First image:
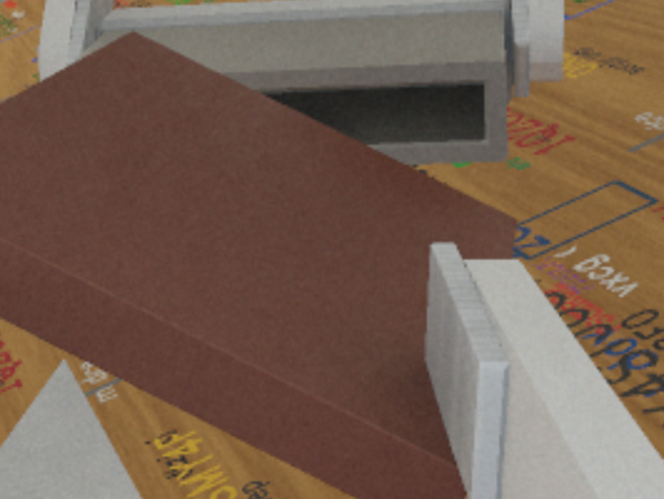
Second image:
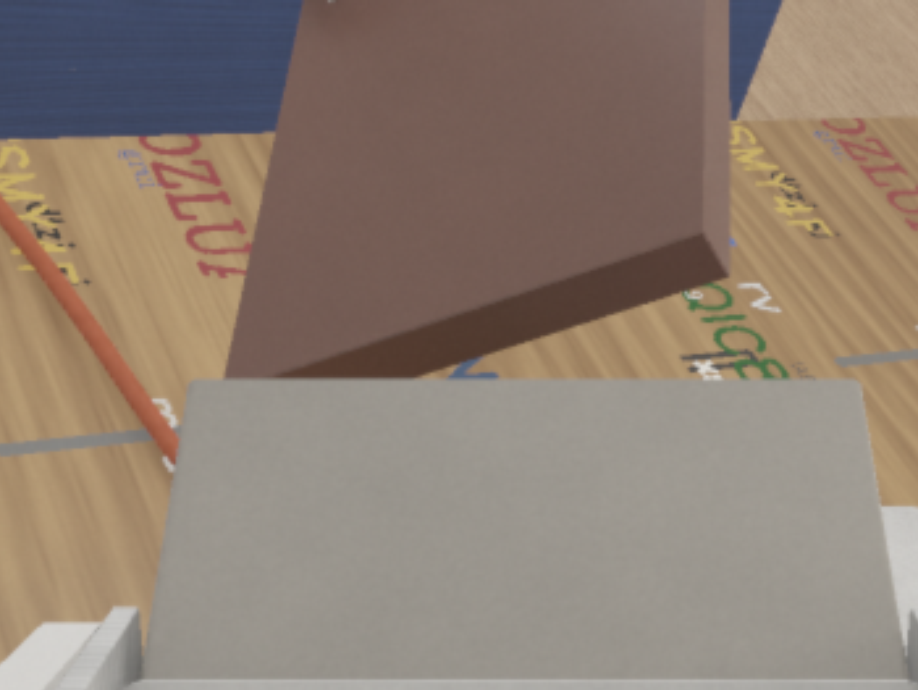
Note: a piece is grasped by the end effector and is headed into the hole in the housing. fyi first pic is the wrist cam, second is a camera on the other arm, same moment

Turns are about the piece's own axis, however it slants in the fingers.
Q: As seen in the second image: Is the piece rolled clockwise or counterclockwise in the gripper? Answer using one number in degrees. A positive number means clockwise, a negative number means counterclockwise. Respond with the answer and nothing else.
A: -24
